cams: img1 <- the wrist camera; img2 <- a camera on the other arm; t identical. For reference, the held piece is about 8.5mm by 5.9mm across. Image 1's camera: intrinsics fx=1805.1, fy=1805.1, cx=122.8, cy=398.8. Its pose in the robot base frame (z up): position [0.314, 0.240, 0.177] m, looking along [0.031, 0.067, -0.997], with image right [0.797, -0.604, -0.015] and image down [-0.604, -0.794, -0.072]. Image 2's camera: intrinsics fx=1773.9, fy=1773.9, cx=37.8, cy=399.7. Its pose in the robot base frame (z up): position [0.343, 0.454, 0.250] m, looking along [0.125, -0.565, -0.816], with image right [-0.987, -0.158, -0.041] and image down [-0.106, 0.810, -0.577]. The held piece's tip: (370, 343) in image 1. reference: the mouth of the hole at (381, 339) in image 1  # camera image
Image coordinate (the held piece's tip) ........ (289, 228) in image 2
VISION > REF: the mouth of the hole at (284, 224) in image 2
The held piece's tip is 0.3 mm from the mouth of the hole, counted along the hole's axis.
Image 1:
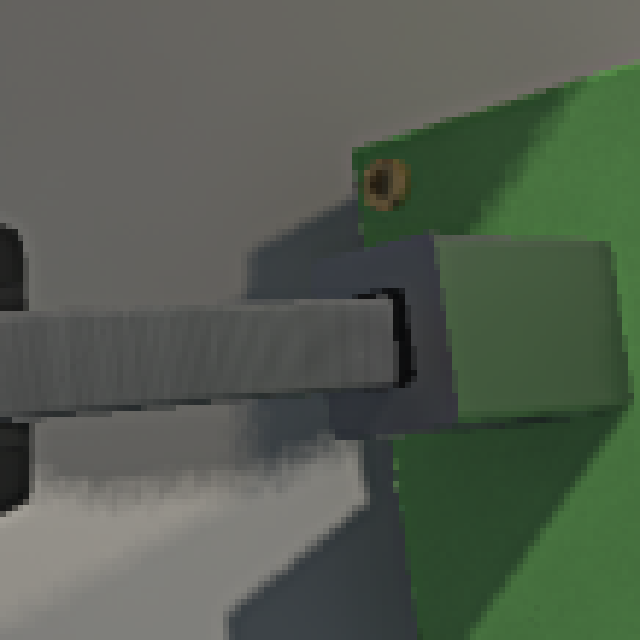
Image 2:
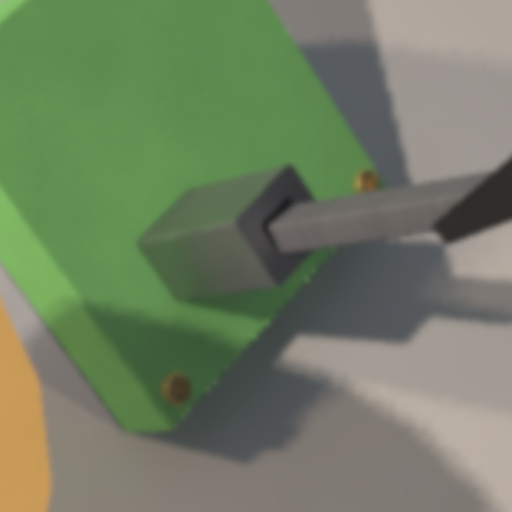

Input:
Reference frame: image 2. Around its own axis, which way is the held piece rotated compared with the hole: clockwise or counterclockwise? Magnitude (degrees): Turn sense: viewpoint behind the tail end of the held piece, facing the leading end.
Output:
Clockwise, 7.4 degrees

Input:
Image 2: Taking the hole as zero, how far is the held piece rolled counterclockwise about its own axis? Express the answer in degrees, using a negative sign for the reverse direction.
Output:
-7.4

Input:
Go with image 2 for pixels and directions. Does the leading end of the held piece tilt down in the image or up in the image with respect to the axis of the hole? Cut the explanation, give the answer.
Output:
Up

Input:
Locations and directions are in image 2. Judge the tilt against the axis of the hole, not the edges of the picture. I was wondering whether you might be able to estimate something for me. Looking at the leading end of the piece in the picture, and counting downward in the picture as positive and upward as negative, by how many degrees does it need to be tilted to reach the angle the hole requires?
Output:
+1.7°

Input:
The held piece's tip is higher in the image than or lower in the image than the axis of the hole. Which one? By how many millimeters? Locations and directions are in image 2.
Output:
Lower, 0.9 mm
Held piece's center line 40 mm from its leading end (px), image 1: (45, 363)
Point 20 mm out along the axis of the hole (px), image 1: (239, 343)
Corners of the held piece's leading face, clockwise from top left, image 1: (345, 300), (392, 297), (397, 387), (349, 388)
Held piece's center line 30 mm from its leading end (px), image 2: (412, 209)
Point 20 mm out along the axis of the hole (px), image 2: (360, 209)
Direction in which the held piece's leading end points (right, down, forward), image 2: [-0.56, 0.03, 0.83]
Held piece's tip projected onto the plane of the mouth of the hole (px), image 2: (288, 229)
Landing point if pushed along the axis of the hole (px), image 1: (372, 343)
